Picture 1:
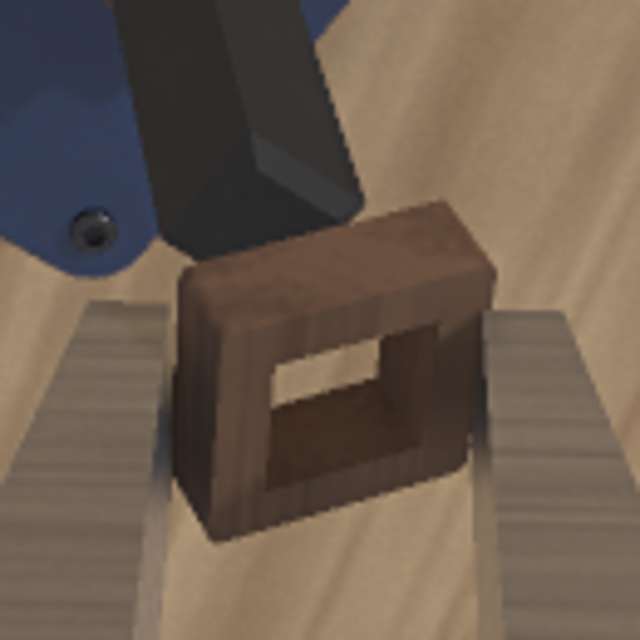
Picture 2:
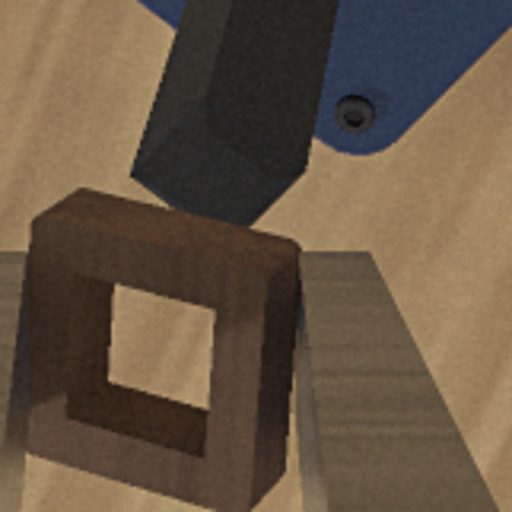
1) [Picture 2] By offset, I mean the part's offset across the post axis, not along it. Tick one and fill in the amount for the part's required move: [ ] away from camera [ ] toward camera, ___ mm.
Toward camera, 1.9 mm

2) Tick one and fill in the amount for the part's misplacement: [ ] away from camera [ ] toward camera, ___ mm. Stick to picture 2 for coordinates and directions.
Away from camera, 1.9 mm

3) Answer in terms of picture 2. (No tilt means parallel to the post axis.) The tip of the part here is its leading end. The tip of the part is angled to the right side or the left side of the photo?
It is angled to the right side.

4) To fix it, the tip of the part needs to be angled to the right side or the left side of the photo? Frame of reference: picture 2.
It needs to be angled to the left side.

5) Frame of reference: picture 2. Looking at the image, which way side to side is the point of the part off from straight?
Right

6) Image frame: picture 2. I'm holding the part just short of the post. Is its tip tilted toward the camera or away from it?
Away from the camera.
